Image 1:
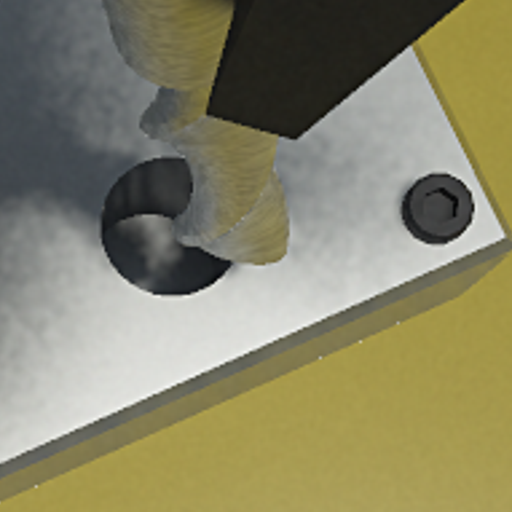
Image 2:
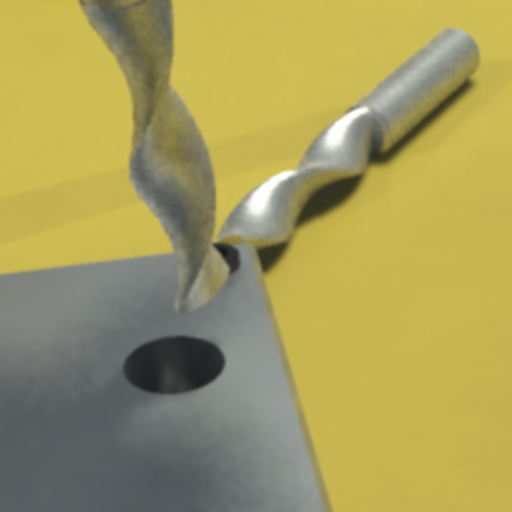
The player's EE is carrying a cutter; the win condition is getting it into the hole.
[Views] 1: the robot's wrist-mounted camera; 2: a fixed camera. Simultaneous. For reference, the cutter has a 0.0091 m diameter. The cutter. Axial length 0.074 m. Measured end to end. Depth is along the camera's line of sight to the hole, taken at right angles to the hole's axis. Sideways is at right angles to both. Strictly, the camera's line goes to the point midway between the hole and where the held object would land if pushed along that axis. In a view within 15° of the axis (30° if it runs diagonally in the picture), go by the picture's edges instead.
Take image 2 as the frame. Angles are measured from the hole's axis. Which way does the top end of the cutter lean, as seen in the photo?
Left

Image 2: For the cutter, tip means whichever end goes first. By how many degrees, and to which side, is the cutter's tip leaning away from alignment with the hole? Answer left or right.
7 degrees, right

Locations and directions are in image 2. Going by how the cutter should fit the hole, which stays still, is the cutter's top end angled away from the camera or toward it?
The top end is angled 9 degrees toward the camera.

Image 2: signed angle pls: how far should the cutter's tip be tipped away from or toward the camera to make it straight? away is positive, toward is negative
-9°

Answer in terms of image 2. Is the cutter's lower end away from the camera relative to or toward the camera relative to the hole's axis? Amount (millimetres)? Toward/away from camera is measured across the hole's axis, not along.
Away, 2.6 mm
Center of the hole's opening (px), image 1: [171, 226]
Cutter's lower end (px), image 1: [232, 235]
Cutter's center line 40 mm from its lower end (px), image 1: [191, 27]
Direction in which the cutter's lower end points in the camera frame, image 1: [0.19, 0.18, 0.97]
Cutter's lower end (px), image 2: [201, 288]
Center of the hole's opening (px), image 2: [174, 364]
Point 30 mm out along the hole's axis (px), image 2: [149, 135]
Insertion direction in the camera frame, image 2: [0.03, 0.80, 0.60]
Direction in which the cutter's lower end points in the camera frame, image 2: [0.13, 0.67, 0.73]
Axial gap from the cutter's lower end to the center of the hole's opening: 8.5 mm
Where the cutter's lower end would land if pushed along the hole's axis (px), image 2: [207, 348]
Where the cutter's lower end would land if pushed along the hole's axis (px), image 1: [217, 260]

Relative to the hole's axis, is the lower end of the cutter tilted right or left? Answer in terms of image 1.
Right

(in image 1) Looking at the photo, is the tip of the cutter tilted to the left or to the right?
To the right.

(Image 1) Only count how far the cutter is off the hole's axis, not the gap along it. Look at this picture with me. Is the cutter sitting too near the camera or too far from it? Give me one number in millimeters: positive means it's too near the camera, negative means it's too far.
+0.9 mm

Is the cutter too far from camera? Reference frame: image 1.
No
